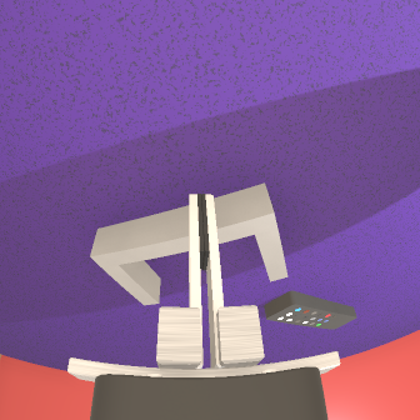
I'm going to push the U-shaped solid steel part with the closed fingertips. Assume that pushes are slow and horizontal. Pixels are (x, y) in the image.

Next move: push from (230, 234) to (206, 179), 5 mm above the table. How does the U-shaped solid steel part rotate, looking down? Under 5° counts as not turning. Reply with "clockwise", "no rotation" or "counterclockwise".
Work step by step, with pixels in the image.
In the image, it goes mostly up.
The center of mass is at (189, 248). Projected to the push's height, it's at (188, 239).
The push's line passes right of the center of mass.
Pushing up, right of the center of mass, turns it counterclockwise.
Answer: counterclockwise
